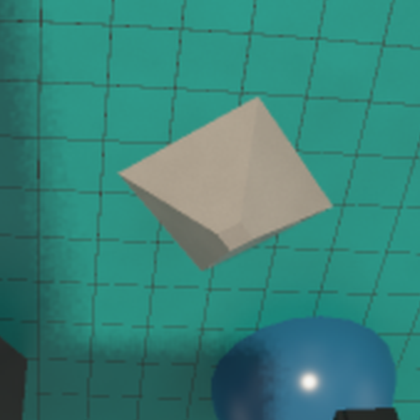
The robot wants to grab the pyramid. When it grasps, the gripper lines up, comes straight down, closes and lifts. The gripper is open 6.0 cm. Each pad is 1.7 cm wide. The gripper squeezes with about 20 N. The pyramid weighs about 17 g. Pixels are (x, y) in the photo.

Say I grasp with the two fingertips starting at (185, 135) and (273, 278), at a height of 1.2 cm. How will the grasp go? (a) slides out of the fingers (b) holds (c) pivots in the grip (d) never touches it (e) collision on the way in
a
